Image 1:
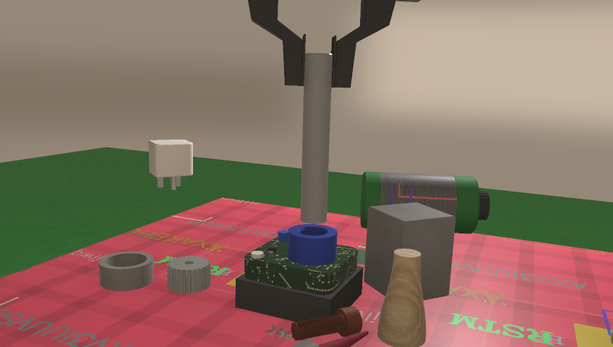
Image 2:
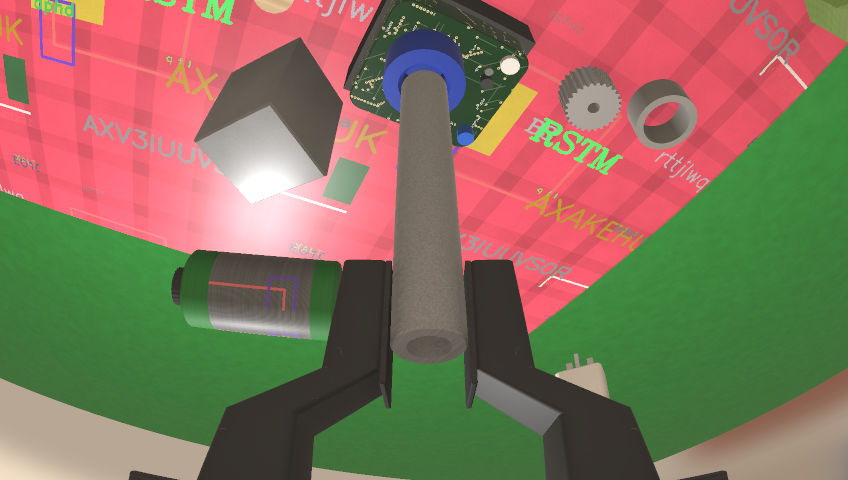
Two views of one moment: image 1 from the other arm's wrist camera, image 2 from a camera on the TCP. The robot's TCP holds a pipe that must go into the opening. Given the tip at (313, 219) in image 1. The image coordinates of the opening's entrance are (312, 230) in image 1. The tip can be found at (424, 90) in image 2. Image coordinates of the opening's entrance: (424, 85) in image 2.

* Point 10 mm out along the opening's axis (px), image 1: (313, 215)
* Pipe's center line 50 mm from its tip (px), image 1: (316, 137)
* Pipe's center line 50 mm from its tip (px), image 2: (426, 186)
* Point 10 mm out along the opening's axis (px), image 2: (424, 100)
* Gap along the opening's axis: 7.8 mm
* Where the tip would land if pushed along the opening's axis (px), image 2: (424, 78)
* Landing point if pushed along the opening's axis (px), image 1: (313, 232)
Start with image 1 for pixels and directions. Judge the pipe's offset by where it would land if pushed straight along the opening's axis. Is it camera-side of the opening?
Yes.
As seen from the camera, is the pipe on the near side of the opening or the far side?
near
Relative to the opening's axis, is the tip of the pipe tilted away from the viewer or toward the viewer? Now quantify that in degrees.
Away, 2°
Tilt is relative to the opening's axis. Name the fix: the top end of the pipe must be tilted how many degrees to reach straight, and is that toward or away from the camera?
2 degrees away from the camera
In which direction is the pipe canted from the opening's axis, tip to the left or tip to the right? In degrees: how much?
0°
